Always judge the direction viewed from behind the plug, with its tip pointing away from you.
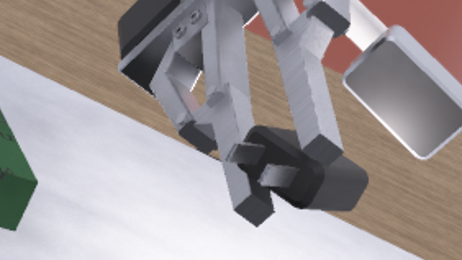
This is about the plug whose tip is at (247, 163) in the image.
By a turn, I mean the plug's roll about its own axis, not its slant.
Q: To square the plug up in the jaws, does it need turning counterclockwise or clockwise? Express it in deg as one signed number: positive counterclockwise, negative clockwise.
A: 20

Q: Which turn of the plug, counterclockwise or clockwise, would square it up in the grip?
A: counterclockwise
